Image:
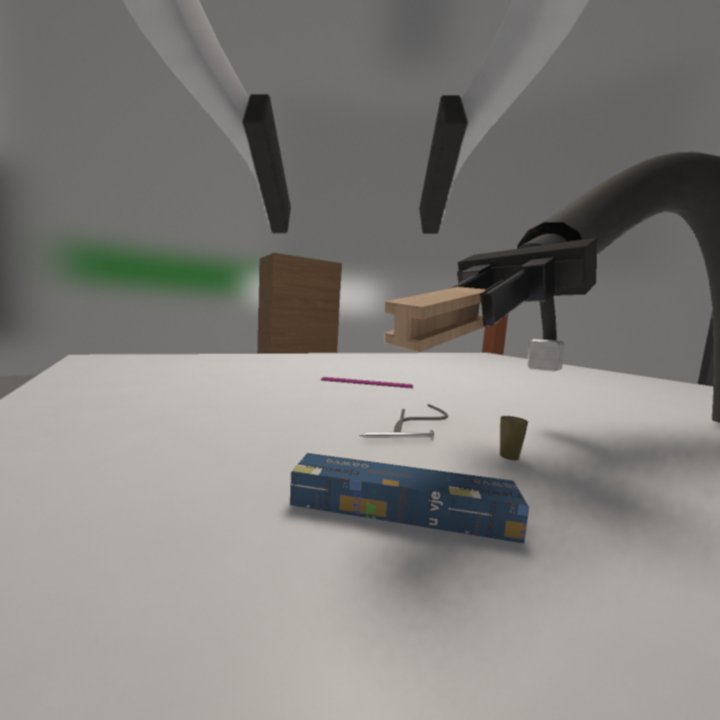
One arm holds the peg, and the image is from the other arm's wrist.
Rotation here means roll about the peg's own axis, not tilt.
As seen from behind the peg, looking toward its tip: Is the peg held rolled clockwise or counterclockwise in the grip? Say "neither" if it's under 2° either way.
counterclockwise
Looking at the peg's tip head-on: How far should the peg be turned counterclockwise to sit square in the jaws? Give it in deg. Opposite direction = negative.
8
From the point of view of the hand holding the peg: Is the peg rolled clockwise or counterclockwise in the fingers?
counterclockwise
